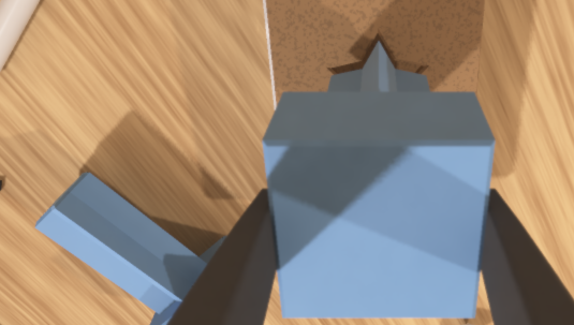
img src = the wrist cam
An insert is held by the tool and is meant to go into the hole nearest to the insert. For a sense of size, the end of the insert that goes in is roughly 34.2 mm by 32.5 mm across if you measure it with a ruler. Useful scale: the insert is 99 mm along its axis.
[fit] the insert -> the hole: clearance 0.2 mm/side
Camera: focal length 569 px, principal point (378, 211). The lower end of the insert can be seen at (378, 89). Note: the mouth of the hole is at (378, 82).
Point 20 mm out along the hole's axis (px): (380, 100)
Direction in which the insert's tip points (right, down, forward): [0.00, -0.51, 0.86]
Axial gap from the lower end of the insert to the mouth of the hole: 8.1 mm
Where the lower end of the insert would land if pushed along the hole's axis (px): (377, 82)
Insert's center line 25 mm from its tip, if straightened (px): (382, 114)
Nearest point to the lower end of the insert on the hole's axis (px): (379, 89)
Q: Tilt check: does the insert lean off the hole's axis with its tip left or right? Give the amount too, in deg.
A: 3° right
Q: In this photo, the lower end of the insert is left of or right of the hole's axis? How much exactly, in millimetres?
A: 0.1 mm left
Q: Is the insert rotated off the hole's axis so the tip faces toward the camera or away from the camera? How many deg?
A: 0°
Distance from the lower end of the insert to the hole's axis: 0.2 mm
